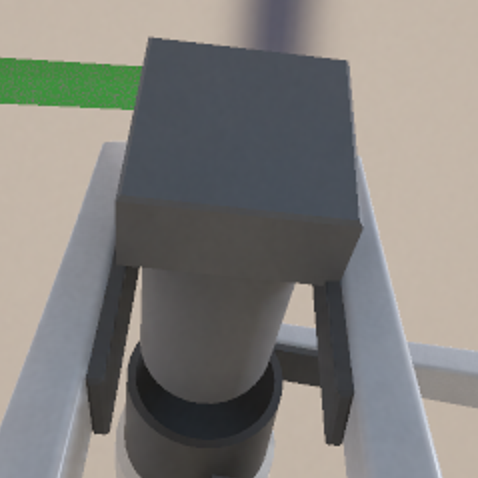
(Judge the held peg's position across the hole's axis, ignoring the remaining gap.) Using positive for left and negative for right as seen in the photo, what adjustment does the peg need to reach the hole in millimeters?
-1 mm

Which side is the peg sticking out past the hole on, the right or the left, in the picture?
left

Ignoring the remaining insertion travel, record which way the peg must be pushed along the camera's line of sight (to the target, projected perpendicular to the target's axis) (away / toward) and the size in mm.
Toward, 2 mm

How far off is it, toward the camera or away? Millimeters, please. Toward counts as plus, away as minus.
-2 mm

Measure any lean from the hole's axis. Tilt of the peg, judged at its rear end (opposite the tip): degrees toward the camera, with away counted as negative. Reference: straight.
12°

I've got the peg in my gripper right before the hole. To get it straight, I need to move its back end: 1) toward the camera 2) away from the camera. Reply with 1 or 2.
2
